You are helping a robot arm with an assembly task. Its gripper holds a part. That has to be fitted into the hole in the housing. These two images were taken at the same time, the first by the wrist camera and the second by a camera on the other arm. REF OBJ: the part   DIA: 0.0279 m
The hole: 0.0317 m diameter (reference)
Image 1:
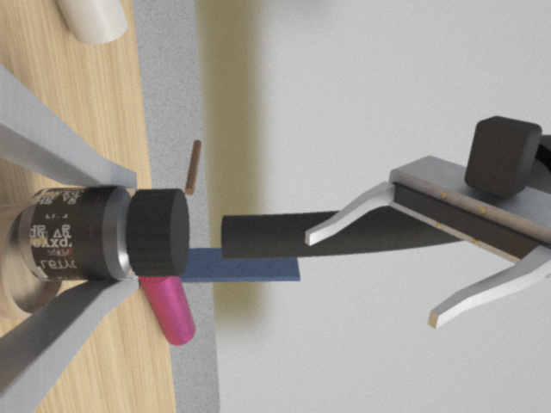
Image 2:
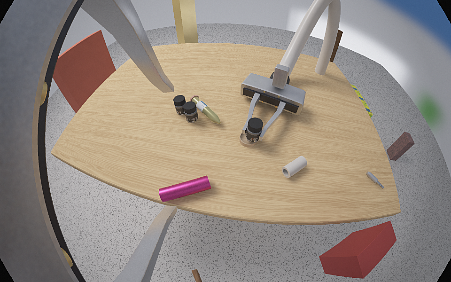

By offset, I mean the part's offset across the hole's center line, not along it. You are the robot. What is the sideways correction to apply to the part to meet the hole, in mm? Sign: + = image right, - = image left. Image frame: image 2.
-8 mm
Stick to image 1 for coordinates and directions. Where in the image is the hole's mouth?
(39, 260)
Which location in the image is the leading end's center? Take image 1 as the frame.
(43, 234)
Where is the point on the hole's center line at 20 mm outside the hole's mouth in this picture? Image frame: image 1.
(105, 259)
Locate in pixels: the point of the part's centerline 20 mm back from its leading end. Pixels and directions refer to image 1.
(110, 233)
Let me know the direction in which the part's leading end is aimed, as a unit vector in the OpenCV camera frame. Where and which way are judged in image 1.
[-1.00, 0.01, -0.01]
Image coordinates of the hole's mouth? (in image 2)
(248, 137)
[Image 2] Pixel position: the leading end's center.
(252, 137)
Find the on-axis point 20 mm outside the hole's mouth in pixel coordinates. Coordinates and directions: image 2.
(249, 130)
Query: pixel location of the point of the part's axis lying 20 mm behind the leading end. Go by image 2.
(254, 130)
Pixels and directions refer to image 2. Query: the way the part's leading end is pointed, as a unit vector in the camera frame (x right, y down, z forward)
[0.01, 0.59, 0.81]
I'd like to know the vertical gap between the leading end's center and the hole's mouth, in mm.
2 mm
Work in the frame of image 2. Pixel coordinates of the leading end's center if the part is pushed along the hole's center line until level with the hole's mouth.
(252, 138)
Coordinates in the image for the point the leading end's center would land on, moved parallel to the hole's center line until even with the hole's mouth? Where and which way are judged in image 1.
(36, 234)
